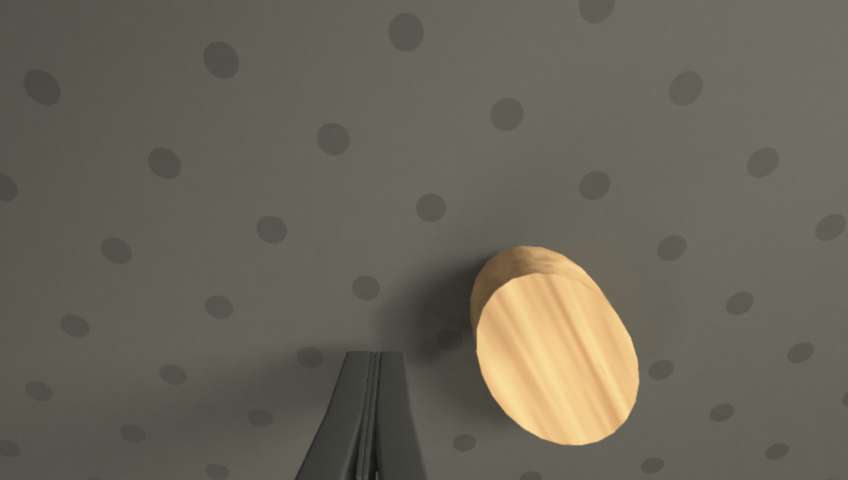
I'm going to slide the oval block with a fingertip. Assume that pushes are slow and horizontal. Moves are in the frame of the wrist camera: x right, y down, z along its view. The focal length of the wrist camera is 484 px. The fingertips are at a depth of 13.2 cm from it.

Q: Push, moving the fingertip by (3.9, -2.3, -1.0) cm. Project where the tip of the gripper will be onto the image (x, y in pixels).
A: (526, 300)

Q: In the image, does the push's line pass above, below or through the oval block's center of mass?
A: Above it

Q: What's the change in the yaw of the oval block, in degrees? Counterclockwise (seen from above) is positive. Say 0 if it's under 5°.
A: -38

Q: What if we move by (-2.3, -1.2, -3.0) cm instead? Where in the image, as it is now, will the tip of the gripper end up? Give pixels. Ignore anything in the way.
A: (251, 360)
